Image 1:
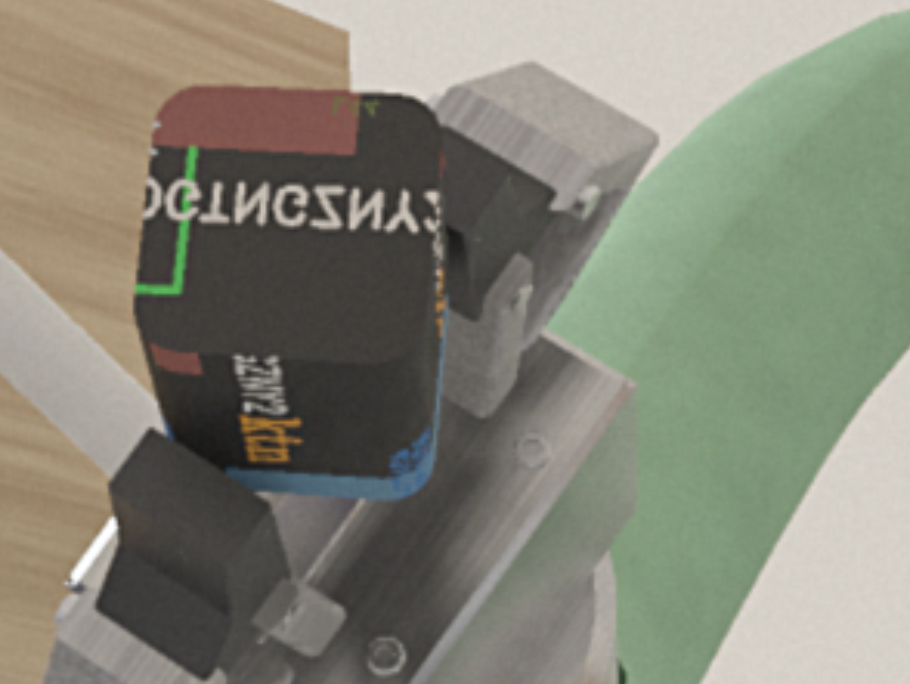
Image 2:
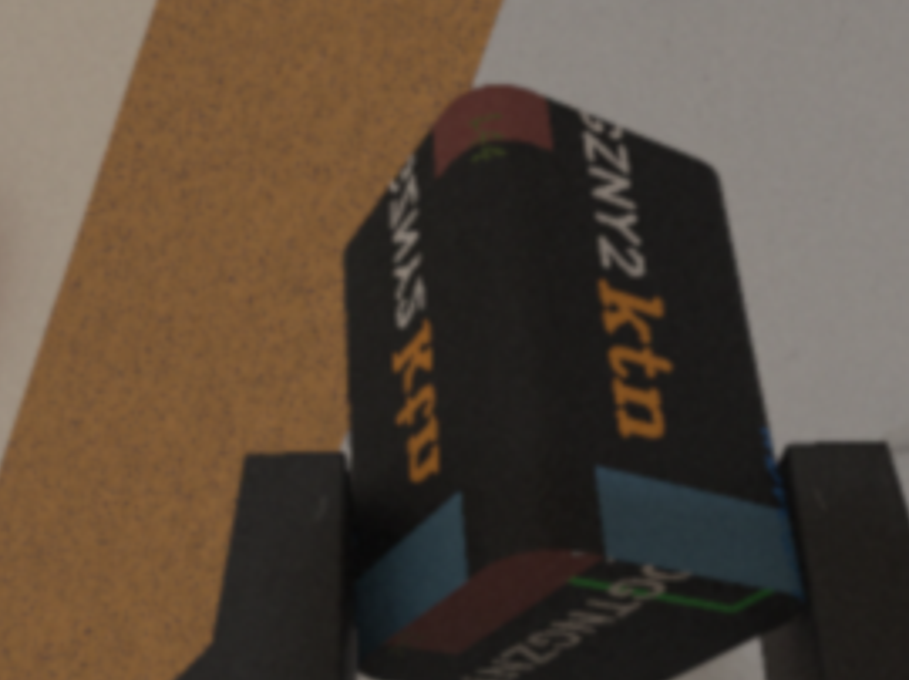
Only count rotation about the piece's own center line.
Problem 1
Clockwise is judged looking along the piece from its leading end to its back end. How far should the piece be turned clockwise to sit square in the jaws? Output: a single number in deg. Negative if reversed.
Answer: 30
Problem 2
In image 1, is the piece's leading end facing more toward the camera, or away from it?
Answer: toward
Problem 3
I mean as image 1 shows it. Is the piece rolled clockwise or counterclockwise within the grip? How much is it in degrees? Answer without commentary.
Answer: counterclockwise, 30°
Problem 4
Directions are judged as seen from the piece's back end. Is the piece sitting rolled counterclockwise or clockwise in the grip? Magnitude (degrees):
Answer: clockwise, 30°
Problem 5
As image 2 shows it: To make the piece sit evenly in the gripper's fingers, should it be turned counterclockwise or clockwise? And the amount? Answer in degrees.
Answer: counterclockwise, 30°
